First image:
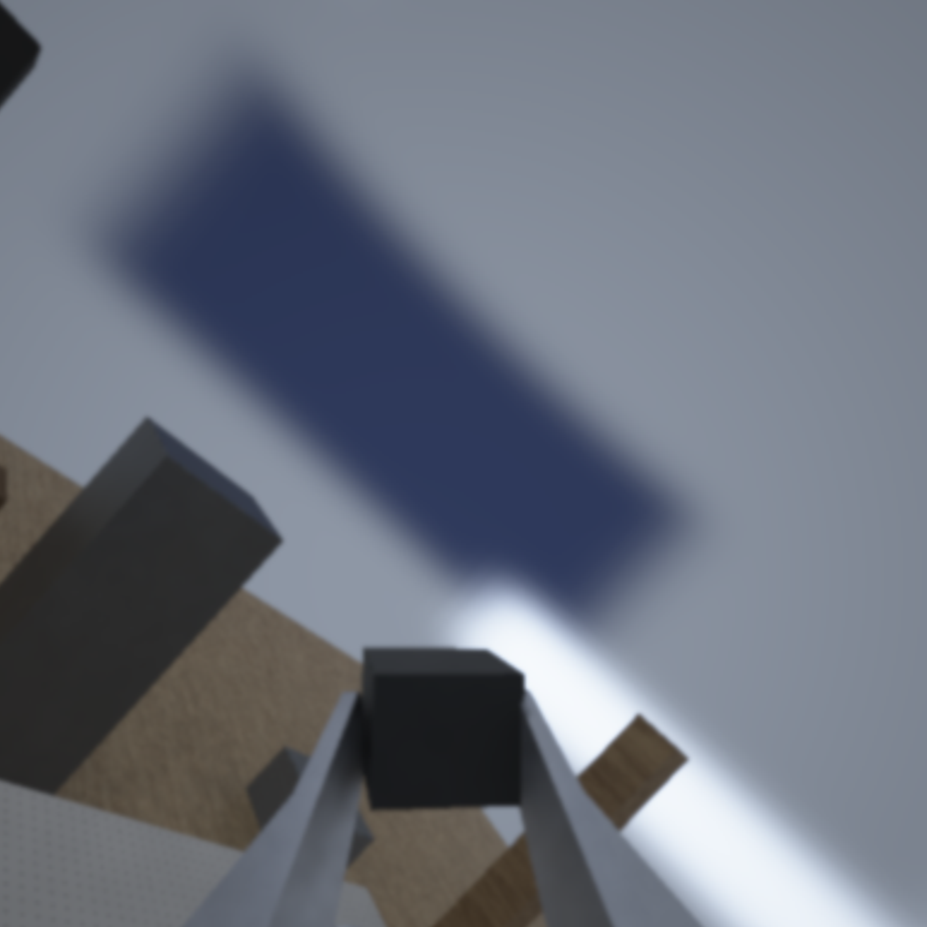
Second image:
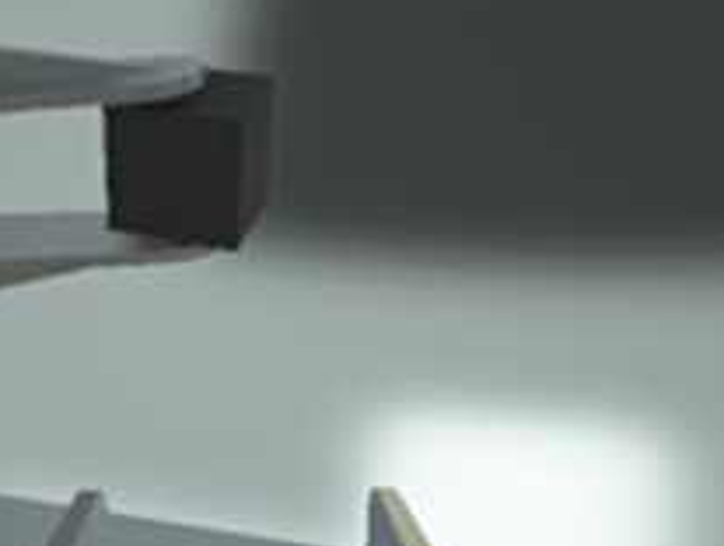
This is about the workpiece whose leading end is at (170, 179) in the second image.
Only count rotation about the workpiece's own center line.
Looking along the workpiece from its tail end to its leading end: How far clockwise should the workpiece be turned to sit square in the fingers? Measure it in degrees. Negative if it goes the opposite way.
+10
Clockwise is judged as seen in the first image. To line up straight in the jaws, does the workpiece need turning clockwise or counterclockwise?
clockwise
